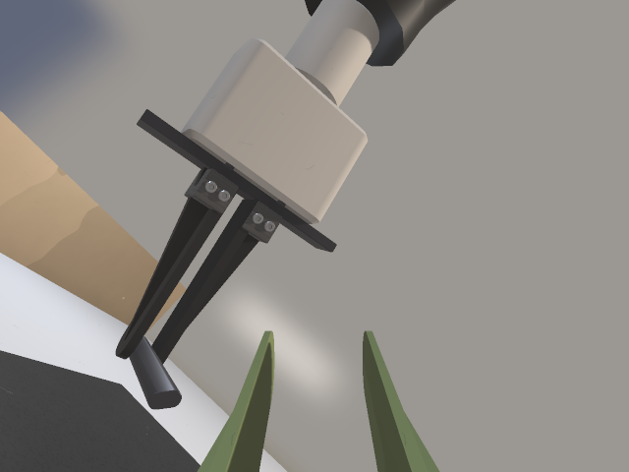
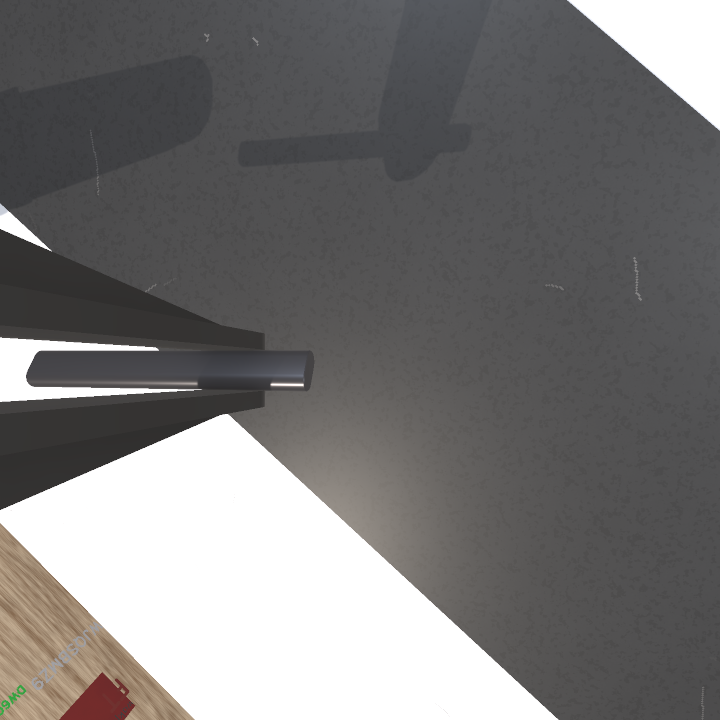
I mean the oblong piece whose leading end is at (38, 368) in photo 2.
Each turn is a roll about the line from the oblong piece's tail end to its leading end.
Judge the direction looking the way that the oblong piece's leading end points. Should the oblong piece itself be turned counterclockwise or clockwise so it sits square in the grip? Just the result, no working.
counterclockwise
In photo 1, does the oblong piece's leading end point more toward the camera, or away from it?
toward
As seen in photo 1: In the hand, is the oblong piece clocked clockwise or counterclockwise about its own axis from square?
counterclockwise
